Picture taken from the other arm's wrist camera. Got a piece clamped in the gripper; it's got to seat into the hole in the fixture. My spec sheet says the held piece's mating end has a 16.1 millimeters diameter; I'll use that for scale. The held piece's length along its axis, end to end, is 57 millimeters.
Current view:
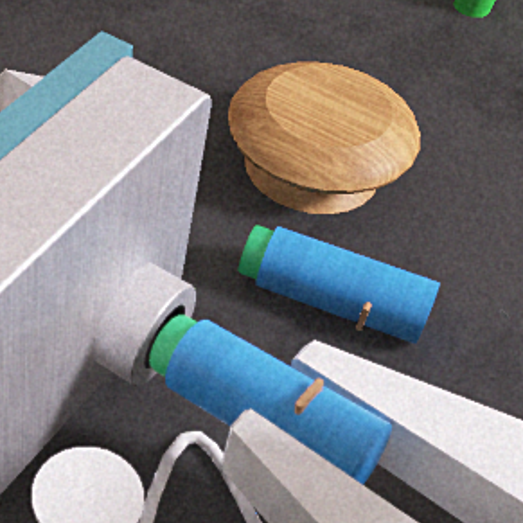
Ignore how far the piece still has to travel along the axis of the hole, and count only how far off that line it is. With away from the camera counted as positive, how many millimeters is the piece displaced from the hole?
-5.4 mm

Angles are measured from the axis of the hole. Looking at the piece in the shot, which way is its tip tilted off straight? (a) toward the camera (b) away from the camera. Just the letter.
b

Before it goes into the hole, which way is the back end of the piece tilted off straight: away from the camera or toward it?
The back end is tilted 7° toward the camera.

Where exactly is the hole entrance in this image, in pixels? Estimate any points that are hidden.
[165, 336]

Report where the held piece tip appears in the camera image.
[168, 342]

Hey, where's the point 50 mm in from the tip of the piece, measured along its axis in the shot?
[341, 445]

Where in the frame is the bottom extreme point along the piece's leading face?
[152, 367]

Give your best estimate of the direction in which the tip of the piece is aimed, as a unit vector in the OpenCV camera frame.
[-0.74, -0.44, 0.51]

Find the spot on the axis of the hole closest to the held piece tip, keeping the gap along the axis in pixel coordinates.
[174, 342]

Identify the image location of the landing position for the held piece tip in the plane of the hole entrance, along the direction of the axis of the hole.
[158, 336]

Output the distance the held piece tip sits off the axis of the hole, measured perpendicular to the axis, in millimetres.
5.5 mm
